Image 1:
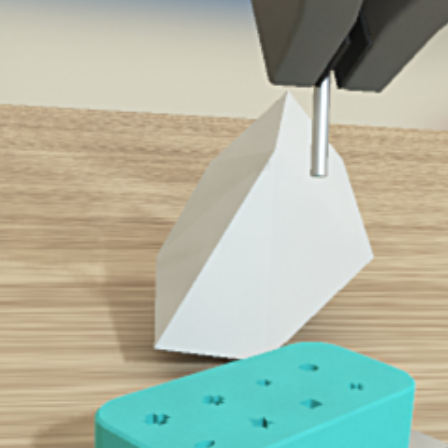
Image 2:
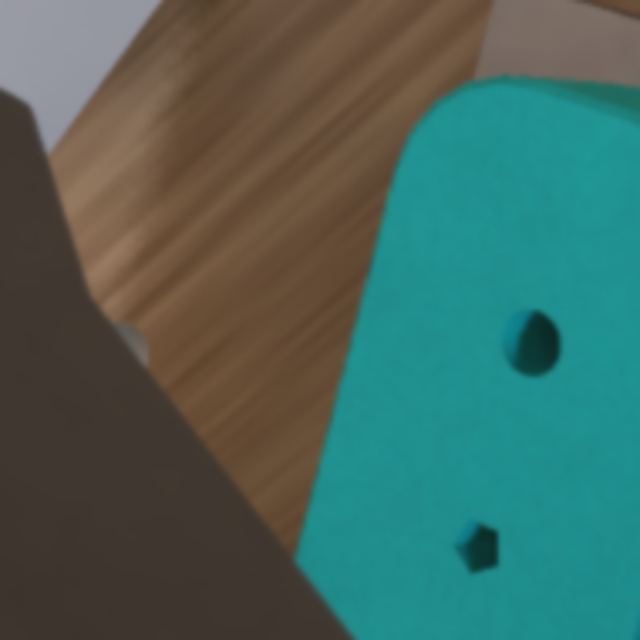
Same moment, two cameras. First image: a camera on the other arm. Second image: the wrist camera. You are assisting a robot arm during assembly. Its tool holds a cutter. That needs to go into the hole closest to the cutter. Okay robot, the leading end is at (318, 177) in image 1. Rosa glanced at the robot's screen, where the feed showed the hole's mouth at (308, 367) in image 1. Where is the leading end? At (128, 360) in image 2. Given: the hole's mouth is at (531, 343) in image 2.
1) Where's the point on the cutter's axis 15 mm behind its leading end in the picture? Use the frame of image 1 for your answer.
(321, 102)
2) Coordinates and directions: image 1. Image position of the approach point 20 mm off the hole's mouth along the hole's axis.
(315, 276)
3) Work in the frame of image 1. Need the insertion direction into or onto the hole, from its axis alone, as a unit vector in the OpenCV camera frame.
[-0.09, 0.96, 0.25]
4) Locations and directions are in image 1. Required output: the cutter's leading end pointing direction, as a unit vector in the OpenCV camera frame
[-0.04, 1.00, 0.01]
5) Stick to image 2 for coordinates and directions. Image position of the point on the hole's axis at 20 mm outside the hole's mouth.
(356, 352)
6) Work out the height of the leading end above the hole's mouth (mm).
40 mm
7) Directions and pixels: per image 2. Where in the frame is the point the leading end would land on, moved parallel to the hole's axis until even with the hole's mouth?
(515, 340)
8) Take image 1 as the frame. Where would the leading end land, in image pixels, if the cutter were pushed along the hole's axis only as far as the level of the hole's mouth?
(304, 366)
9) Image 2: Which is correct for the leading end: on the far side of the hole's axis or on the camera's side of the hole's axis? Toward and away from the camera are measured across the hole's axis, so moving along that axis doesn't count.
Far side
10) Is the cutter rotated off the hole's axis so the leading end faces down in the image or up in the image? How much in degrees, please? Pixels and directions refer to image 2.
Can't tell exactly from this view: somewhere between 0° and 29° down. A closer look or another angle would help.
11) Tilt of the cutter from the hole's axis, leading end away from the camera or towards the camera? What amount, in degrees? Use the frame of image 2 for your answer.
Unclear from this view: probably between 13° towards and 16° away. A closer look or another angle would help.
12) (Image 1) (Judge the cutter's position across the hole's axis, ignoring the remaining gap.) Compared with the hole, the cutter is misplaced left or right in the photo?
Left
